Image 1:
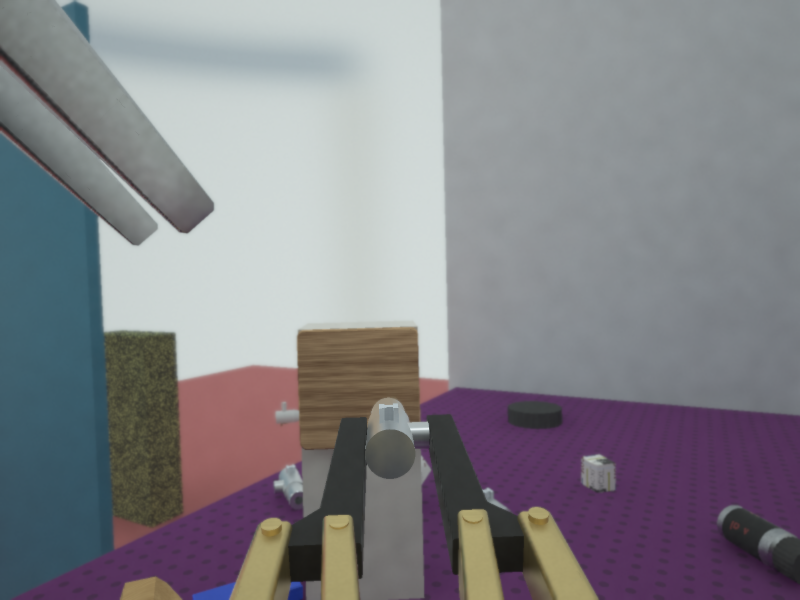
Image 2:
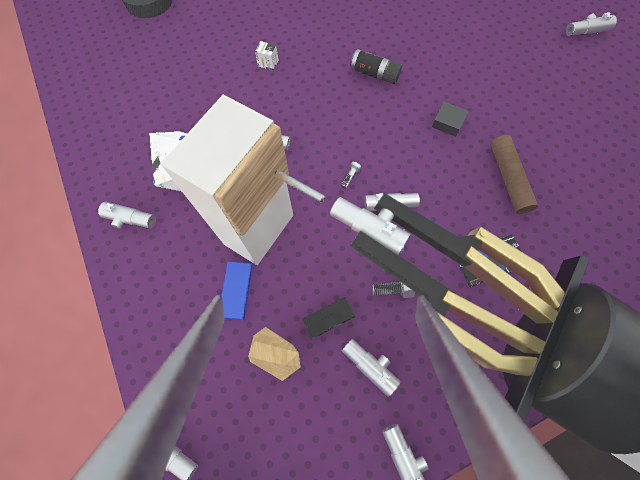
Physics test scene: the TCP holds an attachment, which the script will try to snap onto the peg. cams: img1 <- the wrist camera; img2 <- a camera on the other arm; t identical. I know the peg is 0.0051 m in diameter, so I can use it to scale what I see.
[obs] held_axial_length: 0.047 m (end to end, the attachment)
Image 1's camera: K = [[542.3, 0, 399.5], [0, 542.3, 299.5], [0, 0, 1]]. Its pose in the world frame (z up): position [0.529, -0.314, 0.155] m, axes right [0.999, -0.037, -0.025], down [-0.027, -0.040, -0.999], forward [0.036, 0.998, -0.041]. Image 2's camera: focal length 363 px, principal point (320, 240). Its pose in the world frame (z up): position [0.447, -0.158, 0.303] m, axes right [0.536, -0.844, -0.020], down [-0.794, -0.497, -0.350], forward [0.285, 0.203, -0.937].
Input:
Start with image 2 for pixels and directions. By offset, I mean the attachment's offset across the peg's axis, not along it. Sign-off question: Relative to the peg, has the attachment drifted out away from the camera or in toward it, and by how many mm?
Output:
In toward the camera, 6.5 mm

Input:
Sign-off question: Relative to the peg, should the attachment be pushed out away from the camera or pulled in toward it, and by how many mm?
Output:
Out away from the camera, 6.5 mm

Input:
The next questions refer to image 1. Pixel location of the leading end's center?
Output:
(388, 414)

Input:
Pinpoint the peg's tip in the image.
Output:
(394, 422)

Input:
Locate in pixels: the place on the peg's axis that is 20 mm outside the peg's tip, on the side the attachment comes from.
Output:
(396, 437)

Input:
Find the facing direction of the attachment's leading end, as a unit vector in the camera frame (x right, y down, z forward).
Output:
[-0.03, -0.04, 1.00]

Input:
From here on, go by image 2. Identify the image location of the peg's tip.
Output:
(323, 199)

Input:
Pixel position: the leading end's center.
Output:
(335, 206)

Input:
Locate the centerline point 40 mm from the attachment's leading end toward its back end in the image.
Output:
(393, 238)

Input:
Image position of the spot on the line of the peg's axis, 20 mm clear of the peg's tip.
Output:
(351, 214)

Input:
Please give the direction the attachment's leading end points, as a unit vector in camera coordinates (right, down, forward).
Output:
[-0.84, -0.50, 0.21]

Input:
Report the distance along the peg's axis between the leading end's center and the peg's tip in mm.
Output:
9.8 mm

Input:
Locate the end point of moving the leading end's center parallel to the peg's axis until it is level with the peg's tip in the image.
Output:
(321, 198)

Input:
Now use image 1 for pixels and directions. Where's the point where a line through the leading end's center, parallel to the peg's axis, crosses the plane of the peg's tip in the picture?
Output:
(387, 407)
